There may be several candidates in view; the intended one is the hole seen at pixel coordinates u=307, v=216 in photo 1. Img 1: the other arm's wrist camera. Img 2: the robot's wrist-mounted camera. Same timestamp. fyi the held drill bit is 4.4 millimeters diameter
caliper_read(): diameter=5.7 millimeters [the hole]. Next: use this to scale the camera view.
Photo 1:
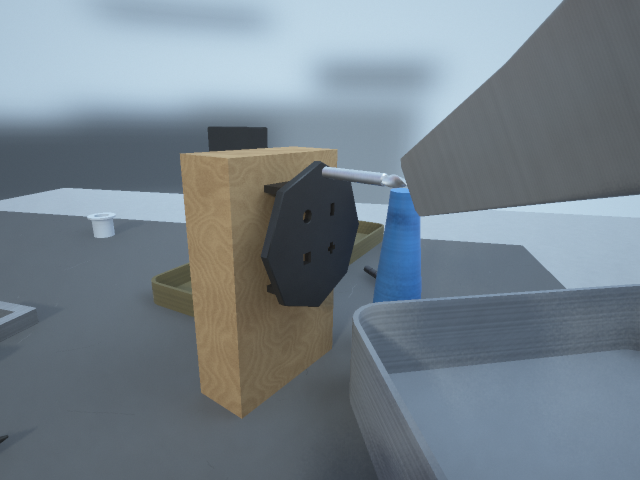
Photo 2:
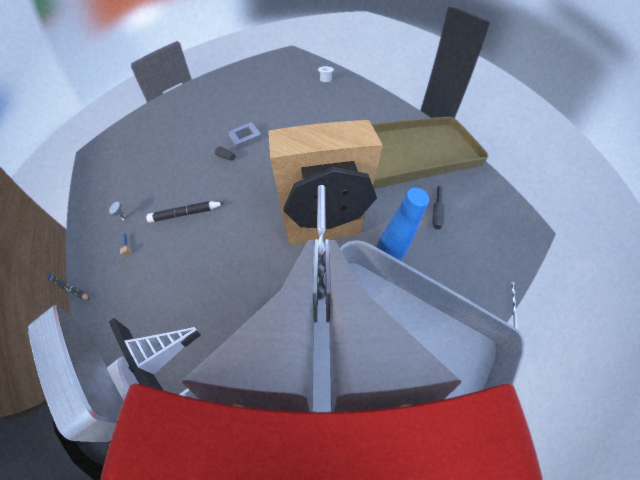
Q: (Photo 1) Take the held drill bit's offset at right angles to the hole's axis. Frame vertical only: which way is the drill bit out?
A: Toward the top
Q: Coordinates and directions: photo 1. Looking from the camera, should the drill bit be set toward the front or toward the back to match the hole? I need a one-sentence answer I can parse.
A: It should be set toward the back.
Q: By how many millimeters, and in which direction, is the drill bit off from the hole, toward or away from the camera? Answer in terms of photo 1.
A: 4 mm toward the camera
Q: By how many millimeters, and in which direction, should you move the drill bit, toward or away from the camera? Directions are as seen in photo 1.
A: 4 mm away from the camera
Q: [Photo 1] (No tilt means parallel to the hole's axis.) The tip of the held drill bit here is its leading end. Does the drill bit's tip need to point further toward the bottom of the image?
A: Yes
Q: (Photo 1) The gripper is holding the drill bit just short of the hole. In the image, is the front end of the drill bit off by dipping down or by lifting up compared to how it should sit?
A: up
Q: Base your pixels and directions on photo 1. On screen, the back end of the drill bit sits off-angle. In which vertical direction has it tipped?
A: Down
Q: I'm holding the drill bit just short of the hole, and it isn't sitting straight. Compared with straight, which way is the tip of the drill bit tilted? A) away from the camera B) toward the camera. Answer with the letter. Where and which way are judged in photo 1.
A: A
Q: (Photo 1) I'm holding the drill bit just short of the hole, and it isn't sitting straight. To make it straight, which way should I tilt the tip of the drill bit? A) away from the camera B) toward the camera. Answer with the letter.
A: B
